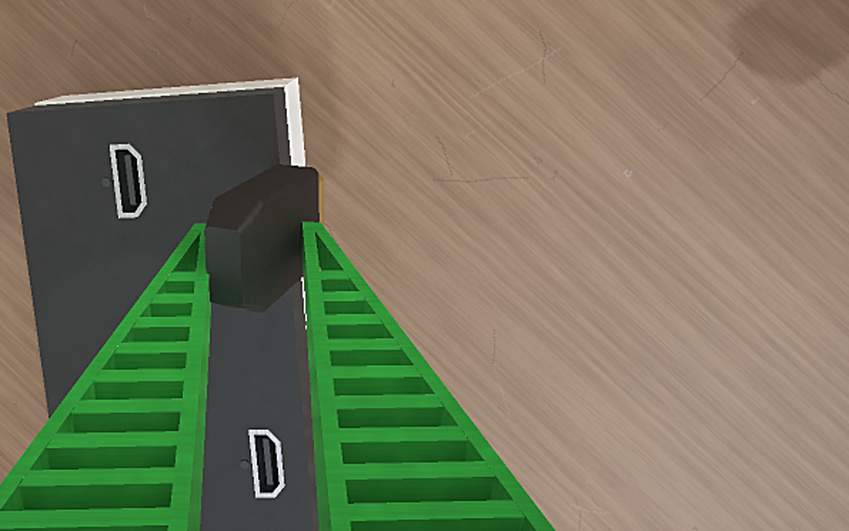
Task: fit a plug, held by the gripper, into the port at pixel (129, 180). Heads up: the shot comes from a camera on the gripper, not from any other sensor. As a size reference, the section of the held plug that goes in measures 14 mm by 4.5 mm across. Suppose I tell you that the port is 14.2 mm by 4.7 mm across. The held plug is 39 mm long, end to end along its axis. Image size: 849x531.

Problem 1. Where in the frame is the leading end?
(314, 201)

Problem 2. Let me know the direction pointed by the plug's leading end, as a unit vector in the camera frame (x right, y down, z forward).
[0.41, -0.20, 0.89]

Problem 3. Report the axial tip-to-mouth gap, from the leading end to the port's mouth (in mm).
7.2 mm

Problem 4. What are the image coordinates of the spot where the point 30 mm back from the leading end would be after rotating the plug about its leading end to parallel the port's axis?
(290, 243)

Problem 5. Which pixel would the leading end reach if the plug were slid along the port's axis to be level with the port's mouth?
(319, 193)

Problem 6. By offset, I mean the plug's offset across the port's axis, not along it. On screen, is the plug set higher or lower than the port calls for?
lower

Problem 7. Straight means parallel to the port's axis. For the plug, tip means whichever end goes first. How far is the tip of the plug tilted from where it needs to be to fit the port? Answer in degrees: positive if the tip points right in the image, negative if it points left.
+14.5°

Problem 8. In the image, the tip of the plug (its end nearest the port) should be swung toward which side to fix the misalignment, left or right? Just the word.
left

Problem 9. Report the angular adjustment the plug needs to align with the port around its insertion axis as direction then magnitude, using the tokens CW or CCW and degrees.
CCW 5.0

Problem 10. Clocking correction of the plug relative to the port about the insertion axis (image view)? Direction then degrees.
CCW 5.0 deg

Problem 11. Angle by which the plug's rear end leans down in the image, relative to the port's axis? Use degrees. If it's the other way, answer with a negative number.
3.1
